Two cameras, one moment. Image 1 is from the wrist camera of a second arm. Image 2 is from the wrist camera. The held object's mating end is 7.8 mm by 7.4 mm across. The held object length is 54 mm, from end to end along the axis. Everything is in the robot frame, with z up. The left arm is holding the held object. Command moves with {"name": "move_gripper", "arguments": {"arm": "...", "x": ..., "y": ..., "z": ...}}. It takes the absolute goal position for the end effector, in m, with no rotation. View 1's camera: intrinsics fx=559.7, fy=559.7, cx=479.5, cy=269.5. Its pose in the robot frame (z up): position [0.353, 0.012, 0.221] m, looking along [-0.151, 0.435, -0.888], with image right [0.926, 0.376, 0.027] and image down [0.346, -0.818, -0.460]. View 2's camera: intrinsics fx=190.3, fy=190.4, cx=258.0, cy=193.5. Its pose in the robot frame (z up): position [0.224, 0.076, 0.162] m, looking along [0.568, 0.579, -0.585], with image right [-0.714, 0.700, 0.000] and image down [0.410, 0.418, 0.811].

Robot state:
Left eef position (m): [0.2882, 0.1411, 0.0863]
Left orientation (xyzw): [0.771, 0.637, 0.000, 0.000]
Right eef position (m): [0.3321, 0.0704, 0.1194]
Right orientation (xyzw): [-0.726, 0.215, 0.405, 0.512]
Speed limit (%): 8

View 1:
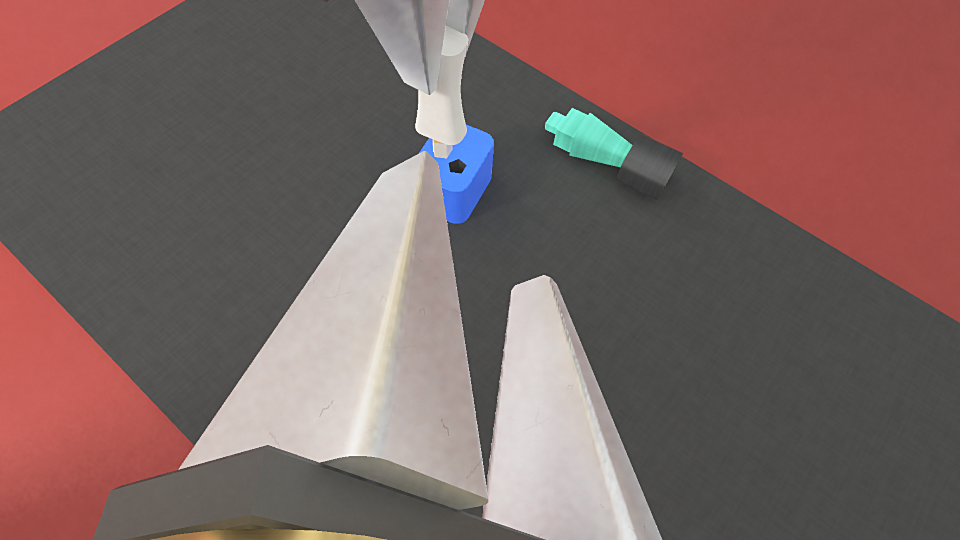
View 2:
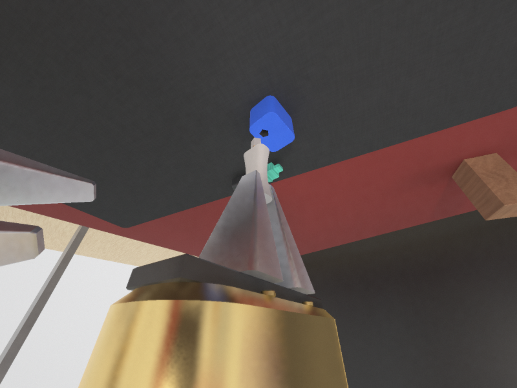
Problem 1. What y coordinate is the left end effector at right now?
0.1411 m
